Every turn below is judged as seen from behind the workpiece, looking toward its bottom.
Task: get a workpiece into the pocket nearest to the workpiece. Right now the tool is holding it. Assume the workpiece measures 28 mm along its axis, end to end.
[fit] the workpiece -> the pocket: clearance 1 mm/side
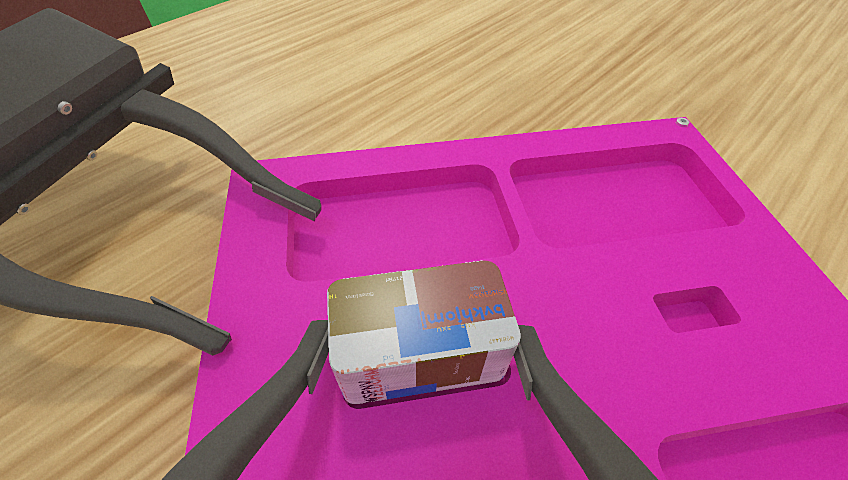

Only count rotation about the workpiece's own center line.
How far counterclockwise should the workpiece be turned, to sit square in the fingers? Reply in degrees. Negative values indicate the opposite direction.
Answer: -11
